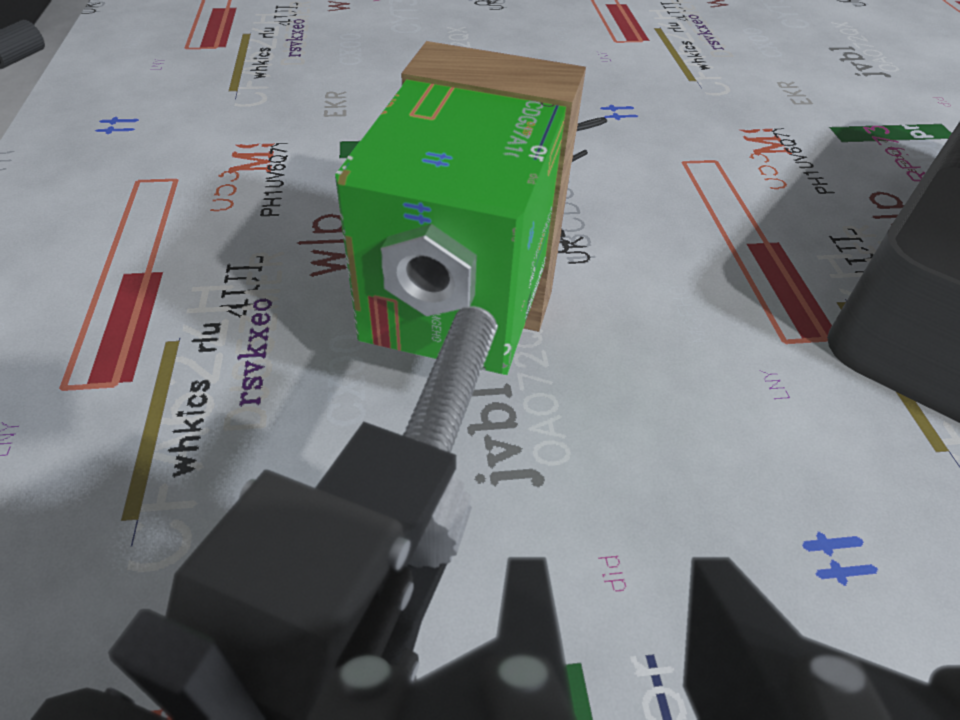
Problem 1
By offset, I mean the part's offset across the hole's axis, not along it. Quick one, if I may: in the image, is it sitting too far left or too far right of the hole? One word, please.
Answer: right
